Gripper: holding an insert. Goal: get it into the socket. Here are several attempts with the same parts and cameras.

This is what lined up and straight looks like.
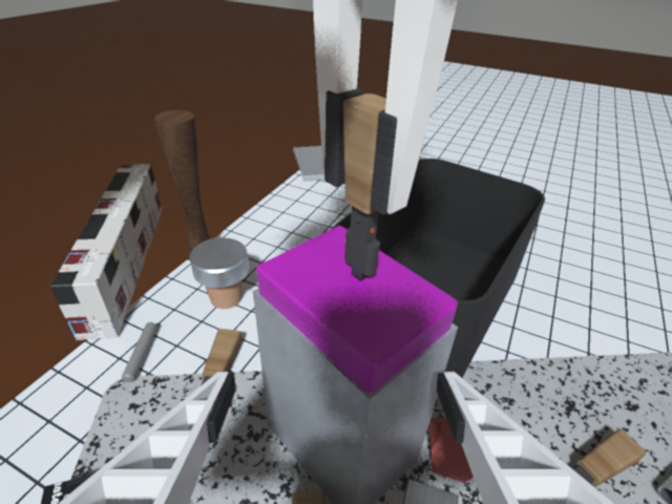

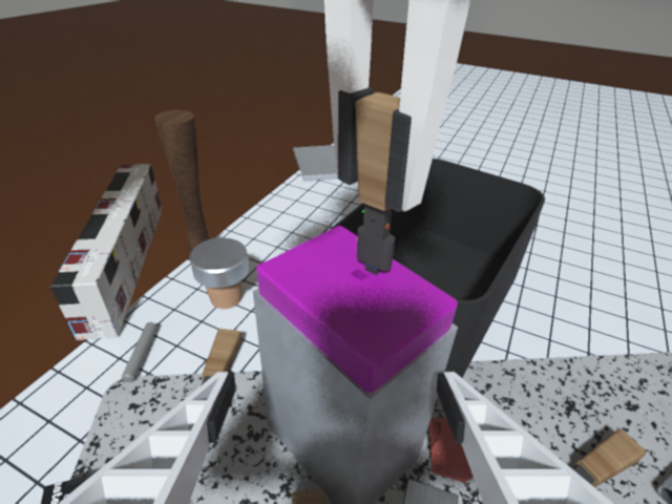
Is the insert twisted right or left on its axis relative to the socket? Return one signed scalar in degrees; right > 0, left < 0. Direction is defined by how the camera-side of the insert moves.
11.4

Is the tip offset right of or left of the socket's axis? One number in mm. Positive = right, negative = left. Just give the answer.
5

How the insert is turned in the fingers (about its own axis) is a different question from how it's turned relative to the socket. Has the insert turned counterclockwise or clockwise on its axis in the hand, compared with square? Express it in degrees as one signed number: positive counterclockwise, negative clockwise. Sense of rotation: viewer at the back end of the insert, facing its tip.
11.4

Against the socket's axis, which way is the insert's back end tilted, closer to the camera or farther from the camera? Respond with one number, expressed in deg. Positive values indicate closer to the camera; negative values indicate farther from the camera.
0.8

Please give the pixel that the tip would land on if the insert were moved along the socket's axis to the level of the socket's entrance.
(373, 270)

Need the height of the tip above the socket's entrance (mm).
0 mm

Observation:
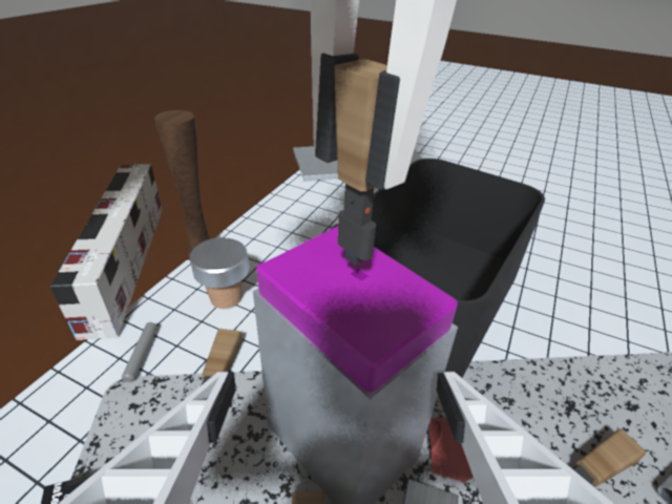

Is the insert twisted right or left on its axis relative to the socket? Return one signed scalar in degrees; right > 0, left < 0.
2.1

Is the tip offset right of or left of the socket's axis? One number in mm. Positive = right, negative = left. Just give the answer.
-2

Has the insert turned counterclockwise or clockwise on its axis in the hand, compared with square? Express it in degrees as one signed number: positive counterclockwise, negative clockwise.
0.6

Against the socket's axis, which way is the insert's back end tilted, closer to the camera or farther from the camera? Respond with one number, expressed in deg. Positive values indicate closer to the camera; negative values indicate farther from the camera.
0.0

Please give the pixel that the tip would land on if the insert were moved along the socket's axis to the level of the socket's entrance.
(352, 283)

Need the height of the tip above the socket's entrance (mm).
12 mm

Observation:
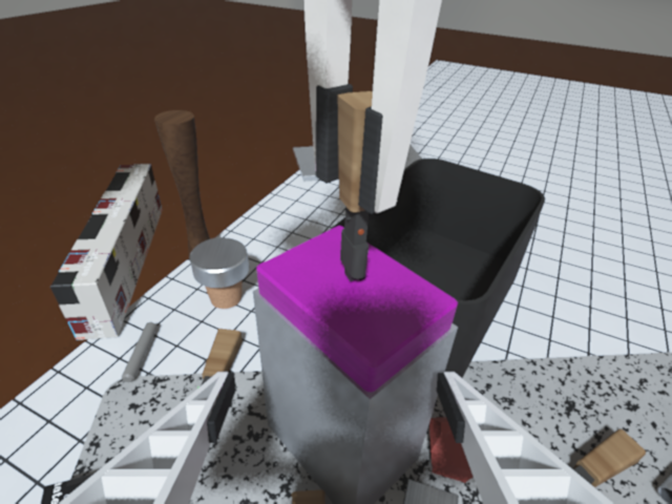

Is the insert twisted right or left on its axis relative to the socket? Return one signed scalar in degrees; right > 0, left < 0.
-20.1

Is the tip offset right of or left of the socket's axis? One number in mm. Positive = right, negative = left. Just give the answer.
-3

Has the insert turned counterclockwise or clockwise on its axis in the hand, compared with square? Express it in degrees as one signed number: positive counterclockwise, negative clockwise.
-15.8

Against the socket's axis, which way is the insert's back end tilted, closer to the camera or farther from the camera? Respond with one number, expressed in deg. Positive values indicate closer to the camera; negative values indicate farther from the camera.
-2.1

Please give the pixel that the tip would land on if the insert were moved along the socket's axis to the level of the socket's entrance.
(351, 279)

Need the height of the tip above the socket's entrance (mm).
2 mm

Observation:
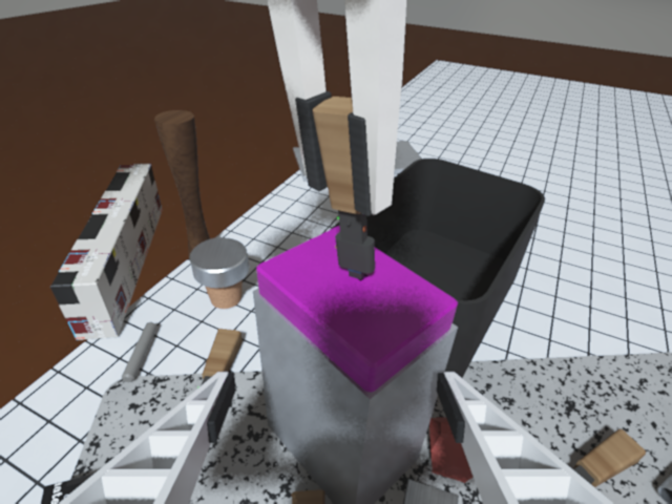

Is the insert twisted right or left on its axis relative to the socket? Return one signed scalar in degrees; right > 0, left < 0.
20.6

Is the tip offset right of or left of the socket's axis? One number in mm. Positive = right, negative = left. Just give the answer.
-1

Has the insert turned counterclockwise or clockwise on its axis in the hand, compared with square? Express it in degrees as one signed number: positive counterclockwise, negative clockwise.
20.6

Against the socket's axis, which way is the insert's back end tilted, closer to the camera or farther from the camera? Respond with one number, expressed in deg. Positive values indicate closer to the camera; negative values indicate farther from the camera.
1.2

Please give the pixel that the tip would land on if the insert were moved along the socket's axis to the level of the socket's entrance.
(357, 276)

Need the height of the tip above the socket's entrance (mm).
1 mm

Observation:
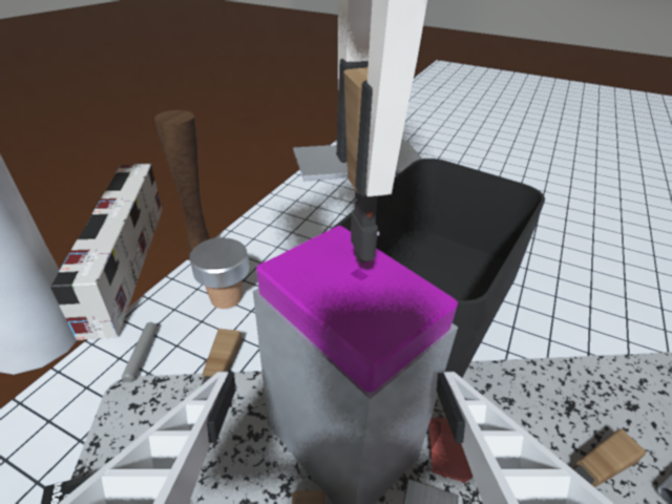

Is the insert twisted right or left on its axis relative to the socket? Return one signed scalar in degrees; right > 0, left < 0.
-24.8

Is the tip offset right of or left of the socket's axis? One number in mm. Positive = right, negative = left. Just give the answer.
0

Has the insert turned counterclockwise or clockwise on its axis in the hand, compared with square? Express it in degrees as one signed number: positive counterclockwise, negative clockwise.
2.6

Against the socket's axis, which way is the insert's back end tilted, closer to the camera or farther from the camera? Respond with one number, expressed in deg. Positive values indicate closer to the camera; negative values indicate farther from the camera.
2.5

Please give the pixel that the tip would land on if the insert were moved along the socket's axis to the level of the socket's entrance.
(360, 276)

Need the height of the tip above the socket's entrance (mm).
9 mm

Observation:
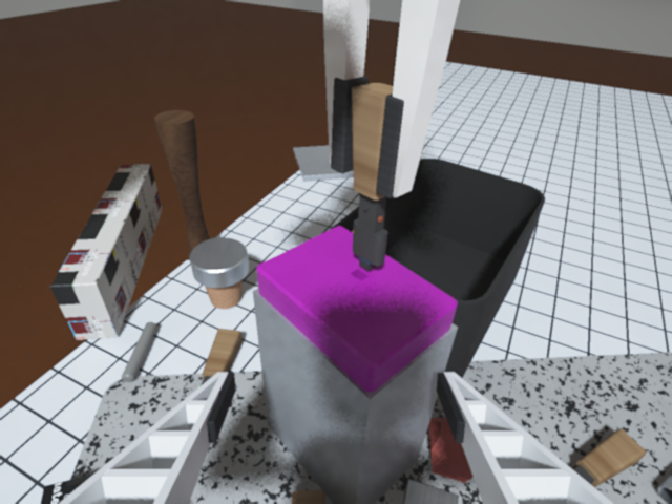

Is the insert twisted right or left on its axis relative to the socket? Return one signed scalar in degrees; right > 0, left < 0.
0.0

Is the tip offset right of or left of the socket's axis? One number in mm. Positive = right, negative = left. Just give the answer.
3

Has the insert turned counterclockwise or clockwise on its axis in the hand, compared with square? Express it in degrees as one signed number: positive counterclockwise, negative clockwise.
0.0

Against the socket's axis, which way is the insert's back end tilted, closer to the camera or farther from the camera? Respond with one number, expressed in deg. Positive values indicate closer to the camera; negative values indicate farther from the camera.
-3.8

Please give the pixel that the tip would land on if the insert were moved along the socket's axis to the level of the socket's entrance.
(366, 270)

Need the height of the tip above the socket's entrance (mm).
3 mm

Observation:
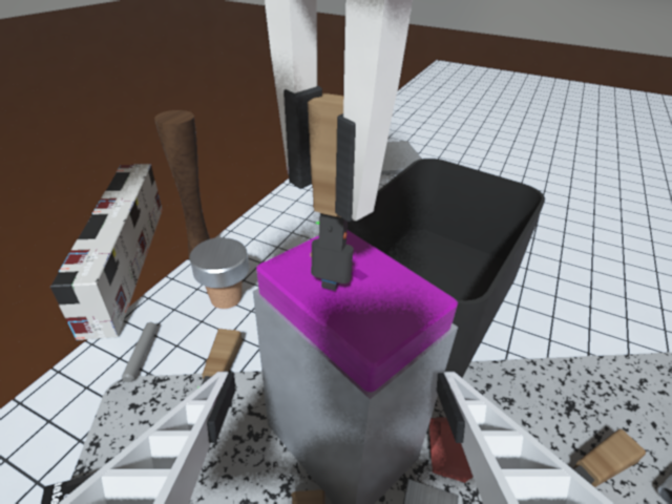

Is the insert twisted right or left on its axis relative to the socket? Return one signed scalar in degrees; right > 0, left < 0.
28.0

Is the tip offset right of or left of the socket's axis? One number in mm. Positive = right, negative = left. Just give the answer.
-11

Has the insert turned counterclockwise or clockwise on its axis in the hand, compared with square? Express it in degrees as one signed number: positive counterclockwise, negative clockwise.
27.8

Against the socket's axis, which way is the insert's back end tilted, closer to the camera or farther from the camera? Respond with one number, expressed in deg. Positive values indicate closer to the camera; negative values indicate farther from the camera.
-4.0

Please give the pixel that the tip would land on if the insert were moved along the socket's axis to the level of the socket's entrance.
(330, 291)

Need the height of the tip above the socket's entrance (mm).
3 mm
